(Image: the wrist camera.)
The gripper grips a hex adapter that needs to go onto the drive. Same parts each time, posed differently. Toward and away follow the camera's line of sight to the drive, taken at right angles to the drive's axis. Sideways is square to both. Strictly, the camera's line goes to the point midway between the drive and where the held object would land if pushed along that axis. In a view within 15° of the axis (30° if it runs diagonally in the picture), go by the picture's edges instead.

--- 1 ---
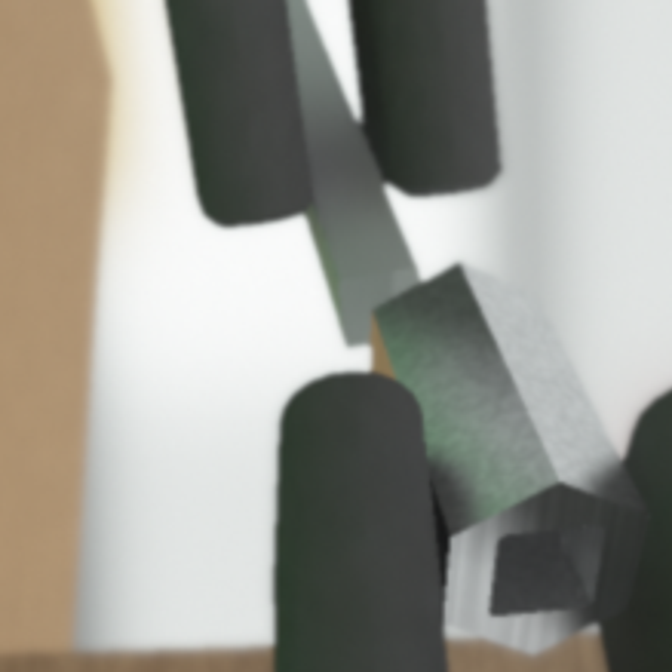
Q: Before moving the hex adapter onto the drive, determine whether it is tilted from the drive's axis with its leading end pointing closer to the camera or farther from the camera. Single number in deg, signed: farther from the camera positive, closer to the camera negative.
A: 0
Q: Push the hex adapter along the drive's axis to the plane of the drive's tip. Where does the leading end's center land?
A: (432, 298)

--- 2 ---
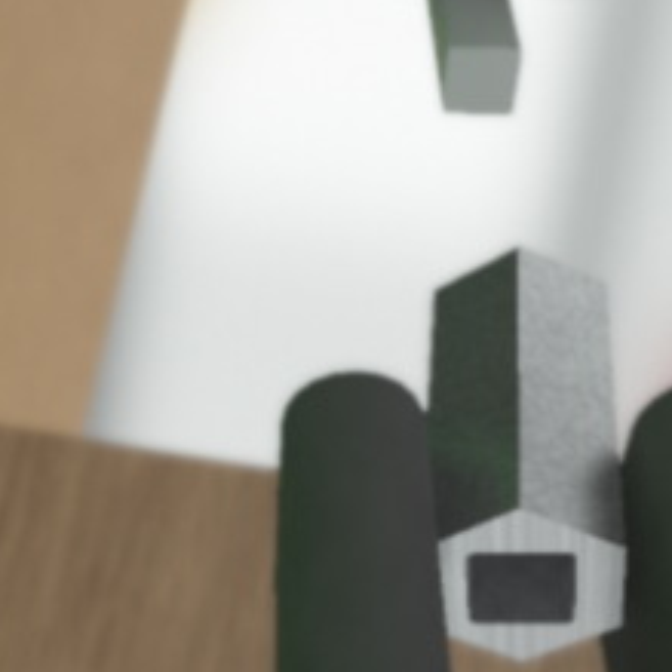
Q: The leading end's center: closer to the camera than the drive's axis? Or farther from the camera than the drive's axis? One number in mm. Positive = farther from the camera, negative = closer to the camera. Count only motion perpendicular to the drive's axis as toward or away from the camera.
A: 2
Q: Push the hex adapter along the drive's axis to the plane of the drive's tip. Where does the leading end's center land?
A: (481, 109)

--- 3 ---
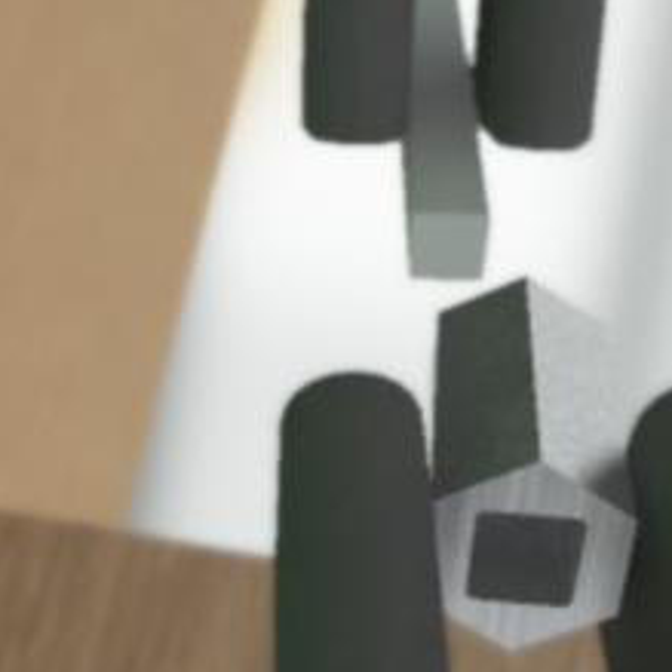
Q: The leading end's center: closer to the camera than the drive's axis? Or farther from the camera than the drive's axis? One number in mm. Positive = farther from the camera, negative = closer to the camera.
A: 2
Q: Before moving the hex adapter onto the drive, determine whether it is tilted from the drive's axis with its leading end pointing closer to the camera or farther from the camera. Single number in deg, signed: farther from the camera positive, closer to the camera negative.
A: 10
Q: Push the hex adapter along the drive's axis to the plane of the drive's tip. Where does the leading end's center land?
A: (499, 262)

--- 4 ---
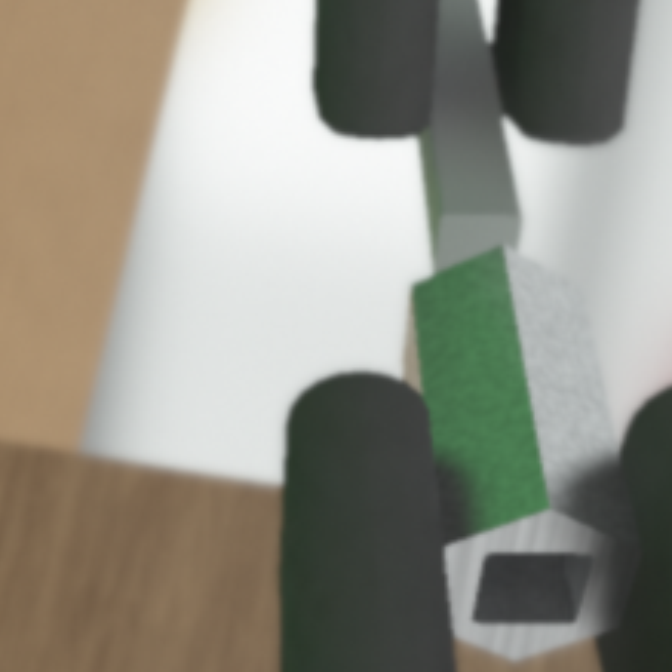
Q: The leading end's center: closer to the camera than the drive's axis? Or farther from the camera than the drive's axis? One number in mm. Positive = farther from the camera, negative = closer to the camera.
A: 0
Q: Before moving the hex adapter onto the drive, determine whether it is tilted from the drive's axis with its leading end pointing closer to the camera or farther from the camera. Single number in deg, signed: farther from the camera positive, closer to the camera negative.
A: 0
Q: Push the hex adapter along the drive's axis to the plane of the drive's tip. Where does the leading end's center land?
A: (477, 249)
